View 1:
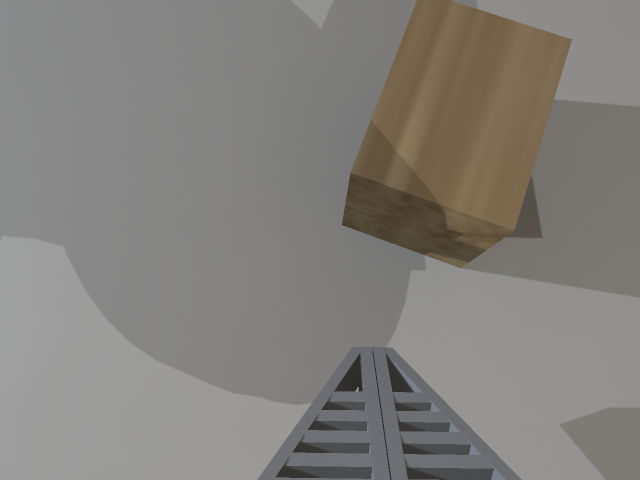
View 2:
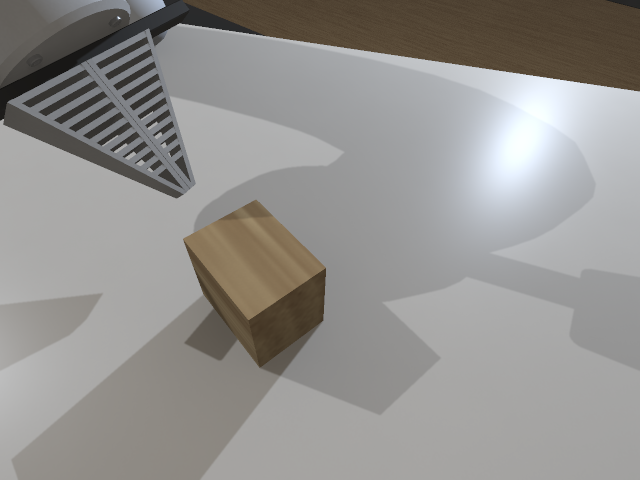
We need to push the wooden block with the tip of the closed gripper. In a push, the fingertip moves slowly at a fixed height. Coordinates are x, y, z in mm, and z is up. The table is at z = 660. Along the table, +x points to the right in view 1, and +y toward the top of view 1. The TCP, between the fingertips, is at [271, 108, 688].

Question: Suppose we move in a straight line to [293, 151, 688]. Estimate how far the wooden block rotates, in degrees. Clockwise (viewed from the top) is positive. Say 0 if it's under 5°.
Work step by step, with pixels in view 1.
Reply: The push goes from [370, 363] to [469, 154].
In view 1, it goes mostly up.
The center of mass is at [442, 143]. Projected to the push's height, it's at [452, 125].
The push's line passes right of the center of mass.
Pushing up, right of the center of mass, turns it counterclockwise.
Answer: -20
